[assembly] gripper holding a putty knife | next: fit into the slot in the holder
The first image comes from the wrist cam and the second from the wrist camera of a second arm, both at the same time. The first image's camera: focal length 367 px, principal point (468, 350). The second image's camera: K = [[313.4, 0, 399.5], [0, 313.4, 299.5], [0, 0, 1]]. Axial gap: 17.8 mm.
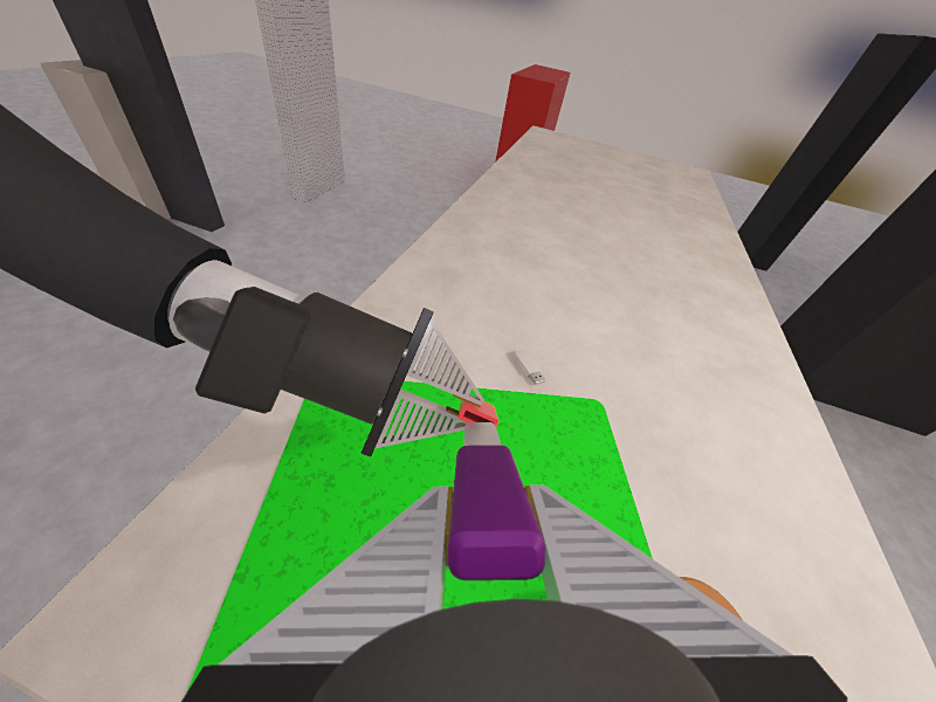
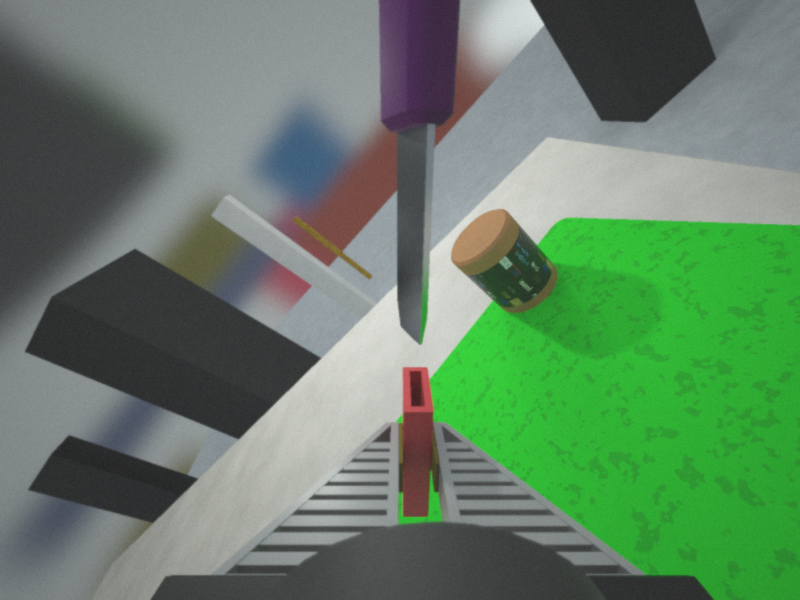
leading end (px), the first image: (479, 423)
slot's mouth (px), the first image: (478, 419)
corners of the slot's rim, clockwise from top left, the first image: (465, 410), (493, 422), (491, 428), (463, 416)
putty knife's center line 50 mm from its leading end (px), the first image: (483, 458)
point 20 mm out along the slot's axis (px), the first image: (479, 428)
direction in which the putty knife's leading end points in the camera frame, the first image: [0.00, -0.05, 1.00]
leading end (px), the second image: (410, 335)
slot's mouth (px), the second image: (416, 387)
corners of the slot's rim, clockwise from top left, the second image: (409, 370), (421, 370), (425, 406), (411, 406)
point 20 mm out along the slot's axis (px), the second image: (418, 326)
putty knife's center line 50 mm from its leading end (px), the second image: (414, 124)
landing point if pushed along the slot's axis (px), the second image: (409, 389)
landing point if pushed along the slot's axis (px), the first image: (478, 415)
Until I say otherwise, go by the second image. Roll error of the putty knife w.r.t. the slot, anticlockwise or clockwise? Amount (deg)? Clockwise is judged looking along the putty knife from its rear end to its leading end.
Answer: anticlockwise, 25 degrees
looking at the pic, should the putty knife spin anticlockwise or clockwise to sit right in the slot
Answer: clockwise
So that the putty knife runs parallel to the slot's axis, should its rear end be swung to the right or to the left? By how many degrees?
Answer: 0 degrees
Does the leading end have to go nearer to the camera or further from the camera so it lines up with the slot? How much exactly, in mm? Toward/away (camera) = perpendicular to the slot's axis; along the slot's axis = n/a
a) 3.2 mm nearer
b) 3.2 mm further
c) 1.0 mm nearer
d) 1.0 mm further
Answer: d
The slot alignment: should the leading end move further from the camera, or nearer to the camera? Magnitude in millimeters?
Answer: further, 1.0 mm
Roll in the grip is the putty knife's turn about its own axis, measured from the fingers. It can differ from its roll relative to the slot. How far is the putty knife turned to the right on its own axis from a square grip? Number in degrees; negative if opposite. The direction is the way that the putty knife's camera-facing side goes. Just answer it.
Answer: 0
